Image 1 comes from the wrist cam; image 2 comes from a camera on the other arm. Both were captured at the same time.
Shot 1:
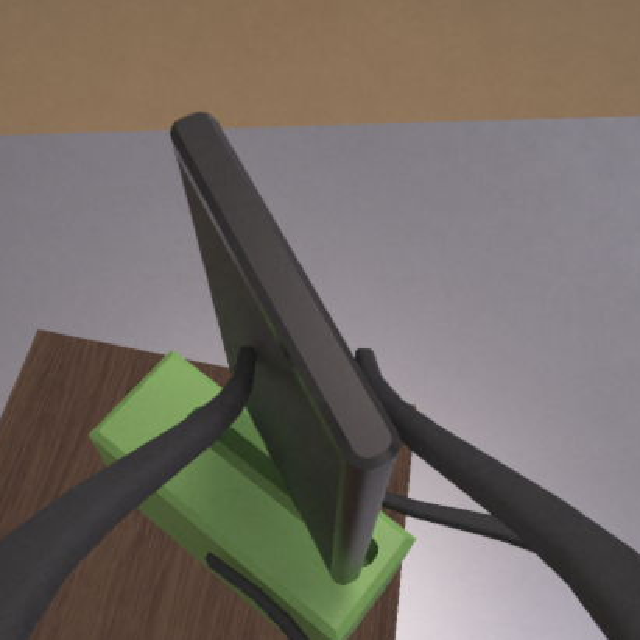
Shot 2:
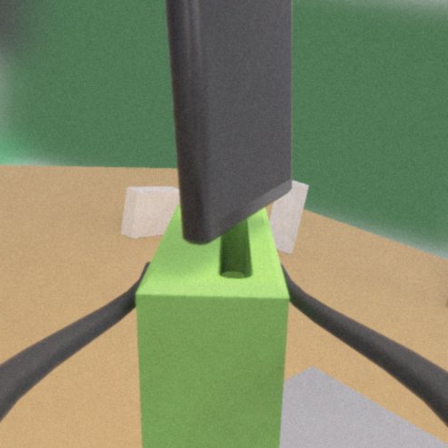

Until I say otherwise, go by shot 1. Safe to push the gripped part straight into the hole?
No. Tilt the gripped part's rear end 2° right and 3° to the far side, pivoting on its tip. Twist it 24° counterclockwise, as seen from its rear end. Shift the gripped part 4.1 mm left and 1.0 mm to the near side. Then slide it straight in.

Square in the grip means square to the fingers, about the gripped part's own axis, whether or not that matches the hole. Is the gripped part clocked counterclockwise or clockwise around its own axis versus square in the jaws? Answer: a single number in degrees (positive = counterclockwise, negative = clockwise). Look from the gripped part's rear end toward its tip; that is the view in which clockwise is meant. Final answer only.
28
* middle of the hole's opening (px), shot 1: (278, 483)
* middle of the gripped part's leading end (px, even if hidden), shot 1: (293, 470)
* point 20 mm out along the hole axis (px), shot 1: (278, 460)
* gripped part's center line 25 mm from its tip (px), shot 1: (291, 443)
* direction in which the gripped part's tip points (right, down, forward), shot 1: [0.03, 0.41, 0.91]
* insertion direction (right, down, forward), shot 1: [-0.02, 0.45, 0.89]
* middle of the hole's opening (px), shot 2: (234, 238)
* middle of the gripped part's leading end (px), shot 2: (246, 212)
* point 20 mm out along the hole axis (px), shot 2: (236, 172)
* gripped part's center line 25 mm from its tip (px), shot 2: (244, 125)
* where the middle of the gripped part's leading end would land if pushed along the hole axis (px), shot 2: (245, 240)
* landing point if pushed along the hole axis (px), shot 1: (293, 480)

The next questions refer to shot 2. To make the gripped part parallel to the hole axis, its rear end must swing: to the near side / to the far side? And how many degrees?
0°
